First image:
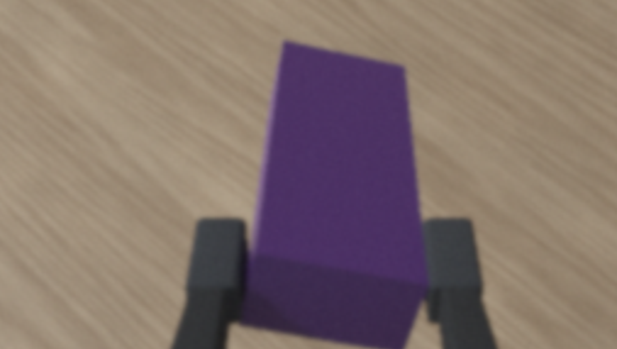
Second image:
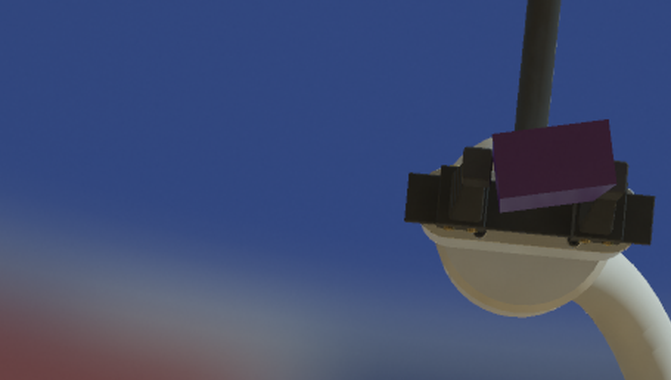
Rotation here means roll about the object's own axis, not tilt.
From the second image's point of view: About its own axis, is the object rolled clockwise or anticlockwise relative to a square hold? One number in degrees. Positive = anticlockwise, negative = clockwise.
13
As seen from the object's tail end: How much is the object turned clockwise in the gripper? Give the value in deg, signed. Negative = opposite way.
13
